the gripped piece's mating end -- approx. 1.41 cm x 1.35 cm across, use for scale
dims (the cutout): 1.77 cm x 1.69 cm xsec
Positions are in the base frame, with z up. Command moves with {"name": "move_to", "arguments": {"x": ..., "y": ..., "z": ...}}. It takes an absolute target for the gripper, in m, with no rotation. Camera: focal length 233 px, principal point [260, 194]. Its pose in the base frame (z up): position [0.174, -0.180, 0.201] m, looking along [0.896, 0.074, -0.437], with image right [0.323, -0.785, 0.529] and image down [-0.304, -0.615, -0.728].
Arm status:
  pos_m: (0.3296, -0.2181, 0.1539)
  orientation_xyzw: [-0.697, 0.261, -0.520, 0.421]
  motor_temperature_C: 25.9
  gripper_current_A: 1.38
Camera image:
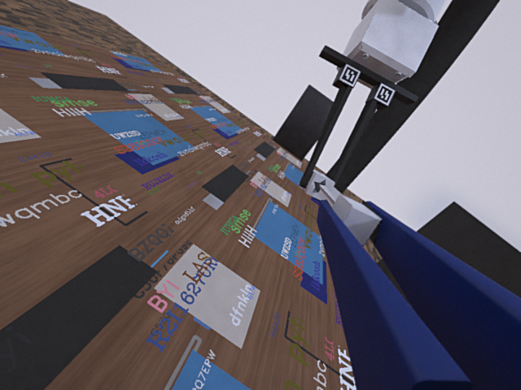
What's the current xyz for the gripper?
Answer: (0.3296, -0.2181, 0.1539)
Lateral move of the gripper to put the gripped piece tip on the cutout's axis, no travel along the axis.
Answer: {"name": "move_to", "arguments": {"x": 0.3290, "y": -0.2167, "z": 0.1528}}
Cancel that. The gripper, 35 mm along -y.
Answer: {"name": "move_to", "arguments": {"x": 0.3296, "y": -0.2531, "z": 0.1539}}
